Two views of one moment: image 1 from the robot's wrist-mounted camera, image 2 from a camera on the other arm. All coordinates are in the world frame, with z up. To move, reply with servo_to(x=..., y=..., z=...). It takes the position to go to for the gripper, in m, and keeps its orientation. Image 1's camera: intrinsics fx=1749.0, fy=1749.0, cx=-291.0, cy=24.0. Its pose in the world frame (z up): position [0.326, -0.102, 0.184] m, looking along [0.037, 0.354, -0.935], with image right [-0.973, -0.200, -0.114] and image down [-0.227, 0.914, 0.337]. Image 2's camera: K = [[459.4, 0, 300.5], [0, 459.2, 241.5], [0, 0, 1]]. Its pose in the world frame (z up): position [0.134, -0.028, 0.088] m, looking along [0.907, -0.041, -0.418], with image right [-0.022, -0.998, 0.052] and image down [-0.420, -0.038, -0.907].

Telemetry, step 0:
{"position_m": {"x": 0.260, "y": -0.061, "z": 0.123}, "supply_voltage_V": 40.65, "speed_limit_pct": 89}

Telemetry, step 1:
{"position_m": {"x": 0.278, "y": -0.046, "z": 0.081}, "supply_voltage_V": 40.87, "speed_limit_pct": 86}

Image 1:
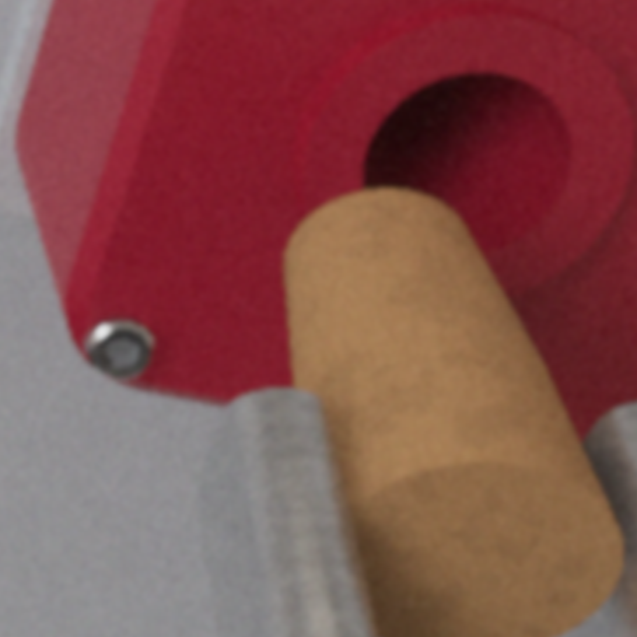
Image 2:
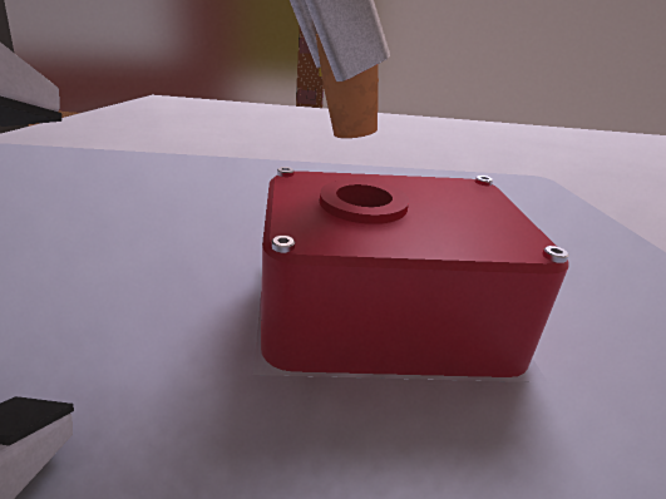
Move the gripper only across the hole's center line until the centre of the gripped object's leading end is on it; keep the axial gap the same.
servo_to(x=0.266, y=-0.049, z=0.080)

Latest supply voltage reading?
40.87 V

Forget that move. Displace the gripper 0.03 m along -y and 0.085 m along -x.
servo_to(x=0.193, y=-0.076, z=0.081)
